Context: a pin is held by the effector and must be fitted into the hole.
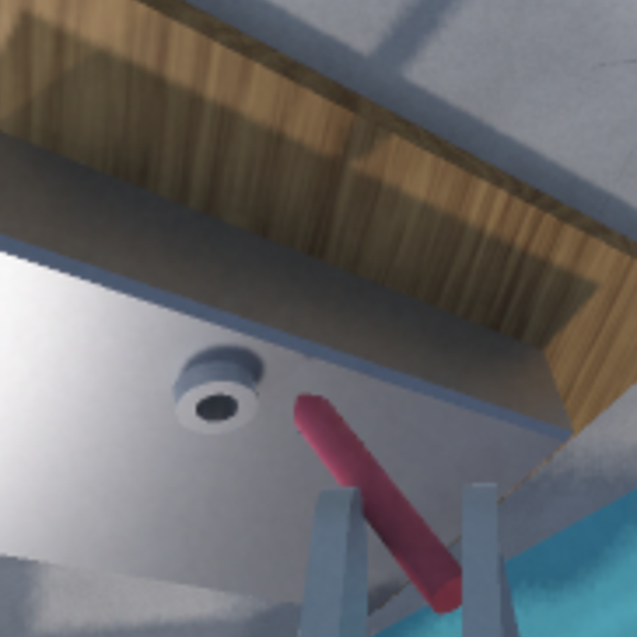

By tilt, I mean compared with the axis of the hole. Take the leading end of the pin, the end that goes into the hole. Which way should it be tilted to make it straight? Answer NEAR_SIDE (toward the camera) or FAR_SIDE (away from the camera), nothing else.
NEAR_SIDE

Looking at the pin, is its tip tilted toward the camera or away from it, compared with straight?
away

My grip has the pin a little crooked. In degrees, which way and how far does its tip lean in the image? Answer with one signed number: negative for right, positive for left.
17°

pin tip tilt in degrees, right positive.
-17
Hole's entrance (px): (217, 408)
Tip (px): (301, 399)
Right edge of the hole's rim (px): (238, 404)
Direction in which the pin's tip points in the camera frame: [-0.55, -0.53, 0.65]
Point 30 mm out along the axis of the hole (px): (243, 609)
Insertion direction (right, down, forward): [-0.27, -0.74, 0.62]

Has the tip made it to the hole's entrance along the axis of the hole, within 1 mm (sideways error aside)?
Yes
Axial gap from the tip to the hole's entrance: 0.9 mm
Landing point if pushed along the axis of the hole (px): (300, 394)
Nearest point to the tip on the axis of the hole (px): (218, 413)
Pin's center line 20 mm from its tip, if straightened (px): (326, 524)
